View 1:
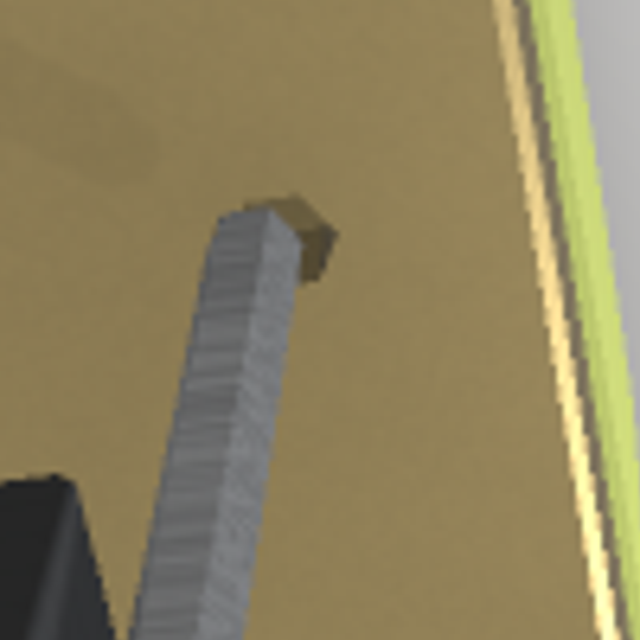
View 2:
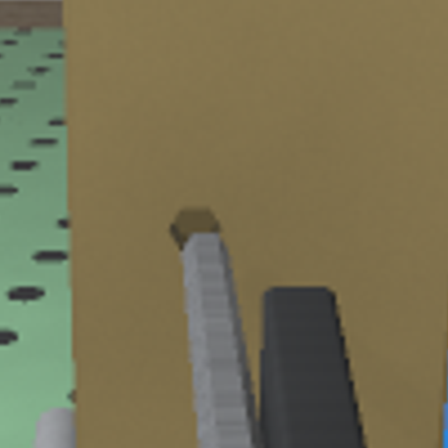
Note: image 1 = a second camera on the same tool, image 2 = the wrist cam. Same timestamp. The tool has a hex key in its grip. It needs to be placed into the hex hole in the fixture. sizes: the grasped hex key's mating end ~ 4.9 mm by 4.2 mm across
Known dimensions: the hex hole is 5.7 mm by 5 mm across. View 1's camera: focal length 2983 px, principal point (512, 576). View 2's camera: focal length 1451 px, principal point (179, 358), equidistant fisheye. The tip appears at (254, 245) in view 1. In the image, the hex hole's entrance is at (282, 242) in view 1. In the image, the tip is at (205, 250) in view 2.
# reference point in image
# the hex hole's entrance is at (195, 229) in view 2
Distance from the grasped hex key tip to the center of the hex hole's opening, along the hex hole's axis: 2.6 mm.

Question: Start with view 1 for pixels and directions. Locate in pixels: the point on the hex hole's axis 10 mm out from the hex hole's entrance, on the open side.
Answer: (271, 342)
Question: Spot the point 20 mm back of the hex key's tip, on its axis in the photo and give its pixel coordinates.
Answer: (215, 465)
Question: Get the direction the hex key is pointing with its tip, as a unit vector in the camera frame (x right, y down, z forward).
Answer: [0.01, -0.57, 0.82]
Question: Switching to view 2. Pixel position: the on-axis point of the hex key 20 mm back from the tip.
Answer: (215, 324)
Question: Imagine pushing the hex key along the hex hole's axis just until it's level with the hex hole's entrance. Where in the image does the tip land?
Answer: (204, 242)
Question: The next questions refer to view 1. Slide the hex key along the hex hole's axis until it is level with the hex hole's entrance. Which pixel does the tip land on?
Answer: (257, 221)
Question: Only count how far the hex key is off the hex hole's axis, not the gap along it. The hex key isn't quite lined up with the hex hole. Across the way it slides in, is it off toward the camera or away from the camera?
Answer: toward
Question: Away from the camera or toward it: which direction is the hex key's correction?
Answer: Away from the camera.
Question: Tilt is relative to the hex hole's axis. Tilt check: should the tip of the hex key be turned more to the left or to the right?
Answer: left
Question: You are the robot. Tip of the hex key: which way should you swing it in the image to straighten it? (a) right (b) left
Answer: b
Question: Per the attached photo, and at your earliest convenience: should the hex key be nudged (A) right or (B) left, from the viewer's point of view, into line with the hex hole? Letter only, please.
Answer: A
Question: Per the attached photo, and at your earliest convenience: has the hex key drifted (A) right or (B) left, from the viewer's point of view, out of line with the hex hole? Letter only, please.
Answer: B
